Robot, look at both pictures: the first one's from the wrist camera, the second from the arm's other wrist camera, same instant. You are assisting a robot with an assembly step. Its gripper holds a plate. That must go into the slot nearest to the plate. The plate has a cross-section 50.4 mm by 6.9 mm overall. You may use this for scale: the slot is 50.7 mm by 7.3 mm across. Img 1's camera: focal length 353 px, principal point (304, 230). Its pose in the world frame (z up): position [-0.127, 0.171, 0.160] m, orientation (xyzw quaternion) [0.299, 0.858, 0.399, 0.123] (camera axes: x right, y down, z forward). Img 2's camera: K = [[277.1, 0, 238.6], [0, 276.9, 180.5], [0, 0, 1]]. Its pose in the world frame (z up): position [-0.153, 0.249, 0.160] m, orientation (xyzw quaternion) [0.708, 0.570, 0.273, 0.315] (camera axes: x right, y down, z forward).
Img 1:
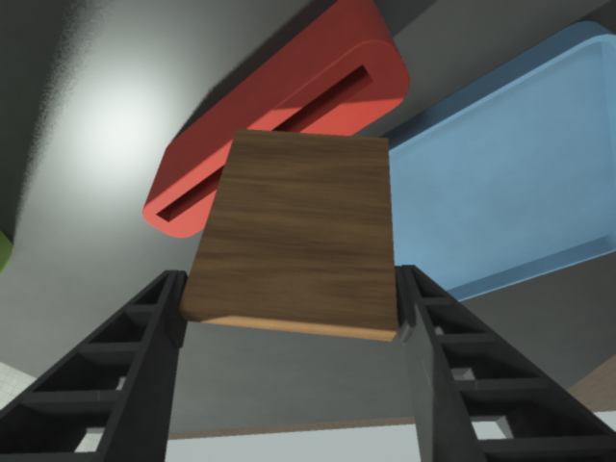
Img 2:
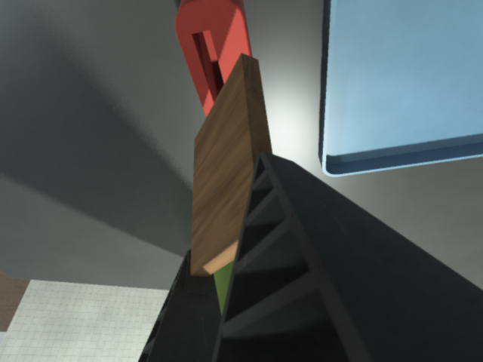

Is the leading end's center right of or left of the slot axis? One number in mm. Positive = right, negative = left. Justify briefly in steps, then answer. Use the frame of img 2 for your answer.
Leading end at (221, 105), slot at (217, 89)
Gap along the axis ≈ 12.6 mm
Pushed straight in, it lands at (222, 88)
Its miss has a component of 4.4 px right
Scale that way ≈ 2.21 px/mm
Offset = 4.4 / 2.21 = 2.0 mm
Answer: 2.0

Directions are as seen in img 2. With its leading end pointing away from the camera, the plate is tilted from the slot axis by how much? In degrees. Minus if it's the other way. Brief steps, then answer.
If it were straight, the plate would be seen about 34° from end-on
It's seen about 43° from end-on
Its tail end leans 43 - 34 = 9° away from the camera, so its leading end points toward the camera
Answer: -9

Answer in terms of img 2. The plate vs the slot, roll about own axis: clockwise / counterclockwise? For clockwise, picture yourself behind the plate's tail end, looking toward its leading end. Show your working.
Across its leading end, its midline runs from (214, 102) to (229, 107)
Matched to the slot, that would run from (213, 106) to (229, 103)
So it's rolled about 38° clockwise
Answer: Clockwise

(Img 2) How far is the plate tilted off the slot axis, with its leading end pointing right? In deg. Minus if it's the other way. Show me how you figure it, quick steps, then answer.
Leading end at (221, 105)
50 mm back along its center line: (225, 212)
If it were straight, that would be at (219, 199)
The difference has a component of 7.3 px right
At about 3.15 px/mm, that's 7.3 / 3.15 = 2.3 mm
Its tail end leans asin(2.3 / 50) = 3° that way, so its leading end points left
Answer: -3
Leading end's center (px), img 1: (311, 141)
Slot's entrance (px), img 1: (306, 116)
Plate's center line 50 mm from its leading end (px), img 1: (293, 270)
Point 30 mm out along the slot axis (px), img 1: (309, 170)
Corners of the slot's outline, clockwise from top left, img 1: (248, 146), (362, 64), (373, 81), (261, 158)
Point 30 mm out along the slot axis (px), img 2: (215, 132)
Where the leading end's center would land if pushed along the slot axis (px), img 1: (309, 120)

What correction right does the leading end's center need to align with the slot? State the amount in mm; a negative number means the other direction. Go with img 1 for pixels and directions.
-1.1

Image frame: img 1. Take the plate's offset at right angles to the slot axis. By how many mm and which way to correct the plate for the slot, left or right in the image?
1.1 mm left

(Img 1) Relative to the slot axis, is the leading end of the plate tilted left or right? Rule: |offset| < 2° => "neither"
Right

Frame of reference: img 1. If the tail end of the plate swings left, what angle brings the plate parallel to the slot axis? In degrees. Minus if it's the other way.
-8

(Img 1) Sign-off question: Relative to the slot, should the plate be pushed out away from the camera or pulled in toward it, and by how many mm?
In toward the camera, 1.7 mm

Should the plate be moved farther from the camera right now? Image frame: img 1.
No
